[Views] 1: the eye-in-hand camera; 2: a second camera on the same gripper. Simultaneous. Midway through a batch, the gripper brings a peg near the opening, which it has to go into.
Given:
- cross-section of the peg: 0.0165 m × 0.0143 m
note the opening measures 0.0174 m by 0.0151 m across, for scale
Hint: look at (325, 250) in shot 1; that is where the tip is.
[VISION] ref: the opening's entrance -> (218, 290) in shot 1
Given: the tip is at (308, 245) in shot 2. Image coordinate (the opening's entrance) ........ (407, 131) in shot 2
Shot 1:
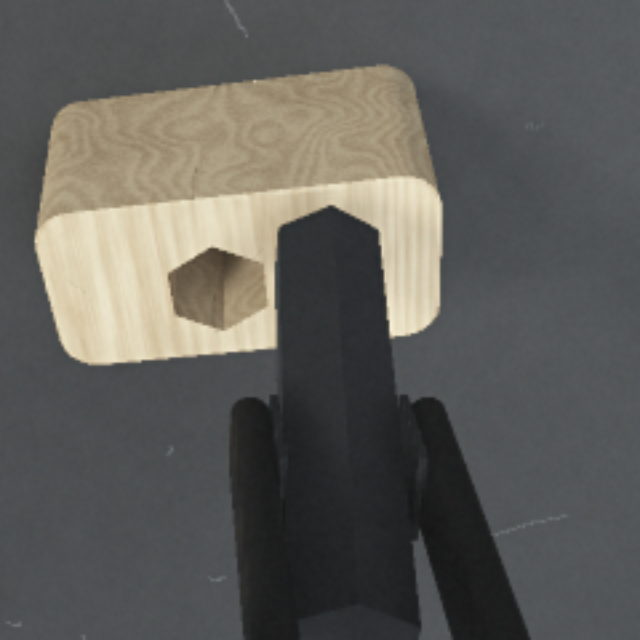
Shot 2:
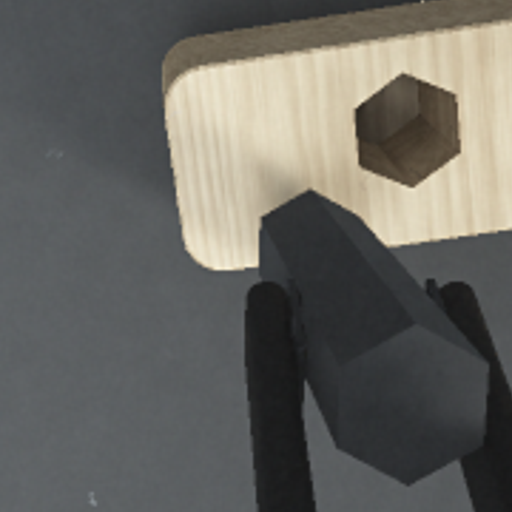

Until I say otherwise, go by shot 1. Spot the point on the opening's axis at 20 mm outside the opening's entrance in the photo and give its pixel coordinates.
(219, 376)

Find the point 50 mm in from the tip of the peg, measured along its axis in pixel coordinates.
(342, 524)

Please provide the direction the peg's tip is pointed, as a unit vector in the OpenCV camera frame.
[0.05, -0.74, 0.67]

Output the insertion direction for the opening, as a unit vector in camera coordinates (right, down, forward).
[0.02, -0.71, 0.70]

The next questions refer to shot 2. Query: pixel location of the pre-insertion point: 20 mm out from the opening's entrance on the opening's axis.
(436, 161)

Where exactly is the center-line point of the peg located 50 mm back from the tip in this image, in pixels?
(377, 352)

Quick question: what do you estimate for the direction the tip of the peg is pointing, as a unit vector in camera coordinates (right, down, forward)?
[-0.05, -0.28, 0.96]

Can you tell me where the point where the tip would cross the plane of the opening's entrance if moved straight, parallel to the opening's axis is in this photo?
(302, 228)

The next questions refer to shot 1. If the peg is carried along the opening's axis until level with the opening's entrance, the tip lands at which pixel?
(321, 214)

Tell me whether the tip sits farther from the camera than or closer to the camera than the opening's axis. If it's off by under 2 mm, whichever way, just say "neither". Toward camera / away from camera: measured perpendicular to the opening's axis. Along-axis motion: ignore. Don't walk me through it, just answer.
Closer

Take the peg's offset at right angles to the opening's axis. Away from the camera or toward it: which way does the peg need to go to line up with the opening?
away

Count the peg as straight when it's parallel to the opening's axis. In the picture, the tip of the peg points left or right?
right

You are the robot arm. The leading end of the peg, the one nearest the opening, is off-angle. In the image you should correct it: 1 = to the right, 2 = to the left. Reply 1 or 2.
2

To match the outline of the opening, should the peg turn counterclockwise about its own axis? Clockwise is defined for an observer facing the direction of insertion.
Yes

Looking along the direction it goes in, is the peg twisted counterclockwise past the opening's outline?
No.

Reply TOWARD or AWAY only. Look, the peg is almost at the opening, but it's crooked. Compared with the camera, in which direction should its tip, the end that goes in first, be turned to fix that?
AWAY

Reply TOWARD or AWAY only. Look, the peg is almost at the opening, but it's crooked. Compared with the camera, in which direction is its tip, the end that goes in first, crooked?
TOWARD
